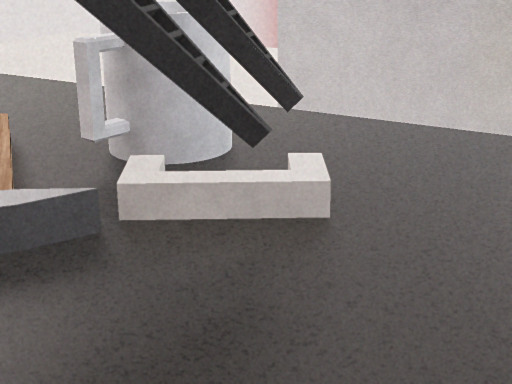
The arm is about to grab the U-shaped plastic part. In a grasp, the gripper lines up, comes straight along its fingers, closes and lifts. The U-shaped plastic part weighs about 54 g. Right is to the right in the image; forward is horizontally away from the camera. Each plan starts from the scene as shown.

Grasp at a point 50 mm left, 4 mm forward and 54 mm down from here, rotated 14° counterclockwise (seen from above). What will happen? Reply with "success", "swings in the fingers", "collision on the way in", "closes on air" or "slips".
collision on the way in

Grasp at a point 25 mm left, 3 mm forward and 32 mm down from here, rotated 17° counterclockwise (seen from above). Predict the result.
It's held firmly, and lifts cleanly.

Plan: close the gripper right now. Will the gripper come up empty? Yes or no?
Yes

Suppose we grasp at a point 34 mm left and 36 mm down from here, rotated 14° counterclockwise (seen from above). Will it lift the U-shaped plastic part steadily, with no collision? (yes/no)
yes

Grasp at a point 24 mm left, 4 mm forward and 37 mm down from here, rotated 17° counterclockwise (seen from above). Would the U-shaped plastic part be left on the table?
No

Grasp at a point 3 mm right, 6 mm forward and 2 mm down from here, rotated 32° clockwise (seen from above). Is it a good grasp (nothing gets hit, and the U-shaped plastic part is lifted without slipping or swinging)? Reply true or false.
false

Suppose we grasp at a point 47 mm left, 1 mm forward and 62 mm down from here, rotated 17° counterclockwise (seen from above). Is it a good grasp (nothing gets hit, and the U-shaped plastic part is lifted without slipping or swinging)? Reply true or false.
false

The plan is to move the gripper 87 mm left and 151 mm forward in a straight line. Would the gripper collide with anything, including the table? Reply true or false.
true

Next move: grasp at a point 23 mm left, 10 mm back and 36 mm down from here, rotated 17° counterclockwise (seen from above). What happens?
It's held firmly, and lifts cleanly.
